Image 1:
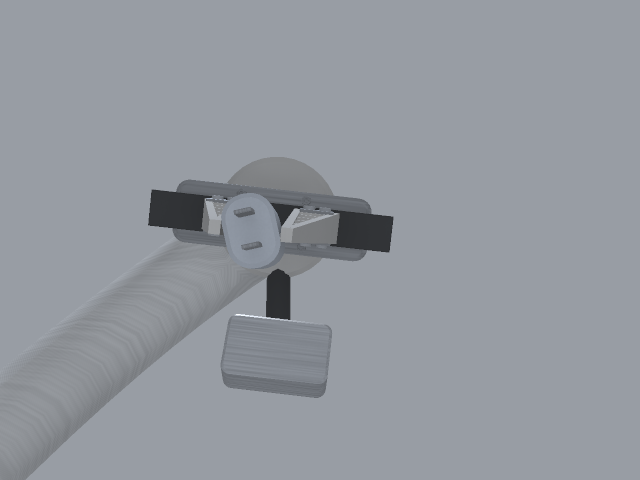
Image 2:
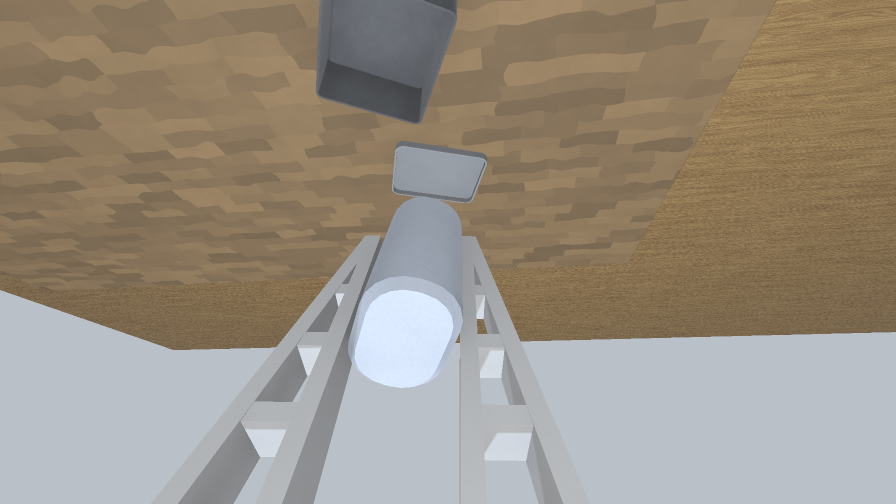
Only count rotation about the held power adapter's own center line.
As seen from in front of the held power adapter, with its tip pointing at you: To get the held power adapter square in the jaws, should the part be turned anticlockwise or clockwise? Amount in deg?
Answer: clockwise, 19°
